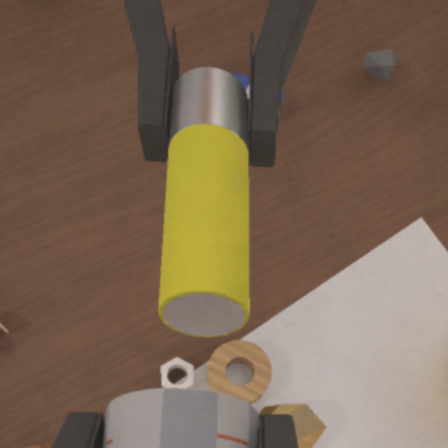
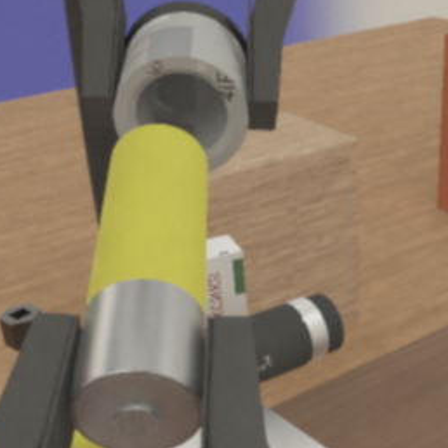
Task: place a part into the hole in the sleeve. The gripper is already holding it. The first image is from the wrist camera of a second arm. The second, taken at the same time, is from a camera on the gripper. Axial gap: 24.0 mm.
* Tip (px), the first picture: [204, 316]
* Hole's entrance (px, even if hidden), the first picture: [184, 415]
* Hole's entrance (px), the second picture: [181, 119]
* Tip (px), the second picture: [159, 164]
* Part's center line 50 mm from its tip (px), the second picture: [145, 325]
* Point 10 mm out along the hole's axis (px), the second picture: [179, 139]
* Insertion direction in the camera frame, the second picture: [-0.05, -0.63, 0.77]
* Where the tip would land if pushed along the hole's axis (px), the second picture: [166, 113]
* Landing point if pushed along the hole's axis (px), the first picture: [200, 413]
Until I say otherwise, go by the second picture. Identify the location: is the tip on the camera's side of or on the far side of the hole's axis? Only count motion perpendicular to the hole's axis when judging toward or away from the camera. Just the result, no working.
Camera's side
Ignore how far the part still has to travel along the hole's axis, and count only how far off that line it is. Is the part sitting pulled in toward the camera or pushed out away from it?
Pulled in toward the camera, 0.9 mm.
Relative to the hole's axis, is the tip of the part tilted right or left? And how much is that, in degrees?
Left, 1°
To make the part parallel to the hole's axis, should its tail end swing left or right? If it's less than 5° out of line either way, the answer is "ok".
ok
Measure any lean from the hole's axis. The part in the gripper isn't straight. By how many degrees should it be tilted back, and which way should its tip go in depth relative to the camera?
3°, tip away from the camera
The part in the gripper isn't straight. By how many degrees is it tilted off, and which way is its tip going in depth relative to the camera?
3°, tip toward the camera
